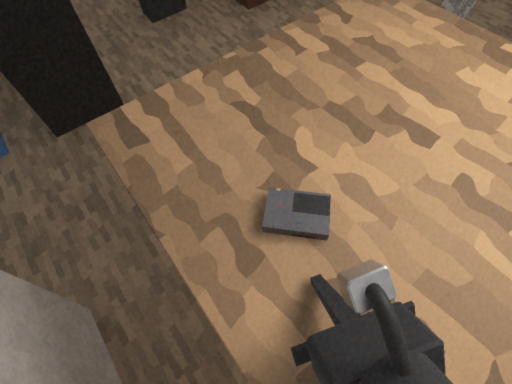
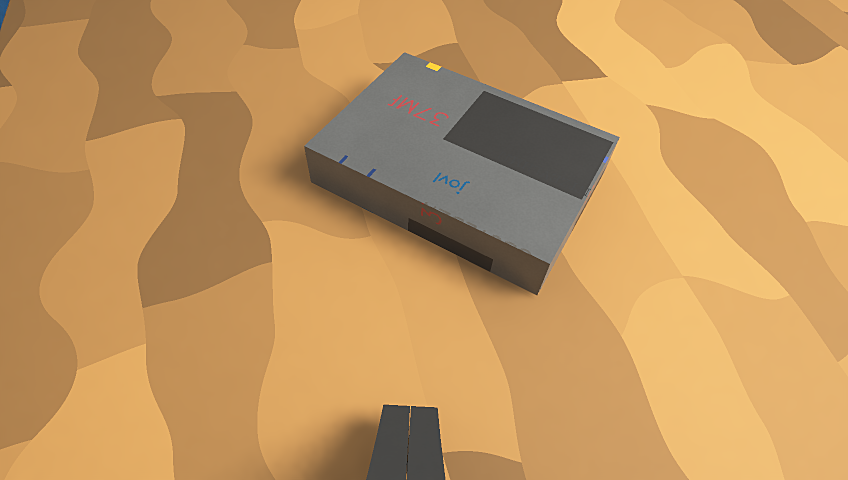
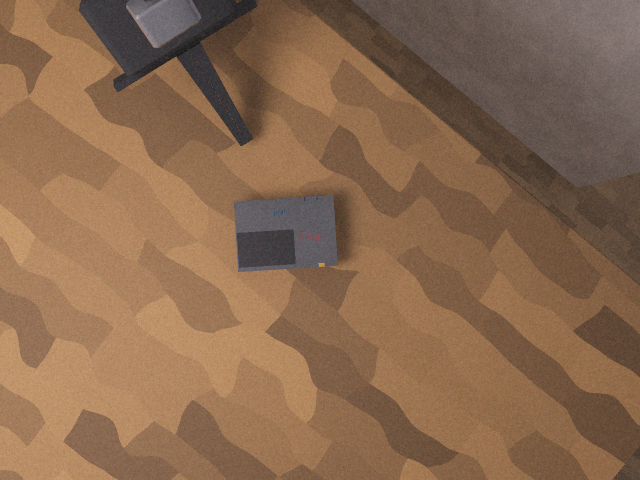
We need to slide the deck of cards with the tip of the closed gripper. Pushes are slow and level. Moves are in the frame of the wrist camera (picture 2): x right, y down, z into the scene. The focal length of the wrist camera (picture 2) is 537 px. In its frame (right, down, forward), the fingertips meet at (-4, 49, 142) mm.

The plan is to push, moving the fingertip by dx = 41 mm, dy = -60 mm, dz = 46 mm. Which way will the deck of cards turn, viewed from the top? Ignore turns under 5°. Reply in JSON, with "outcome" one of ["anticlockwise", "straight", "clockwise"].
{"outcome": "anticlockwise"}
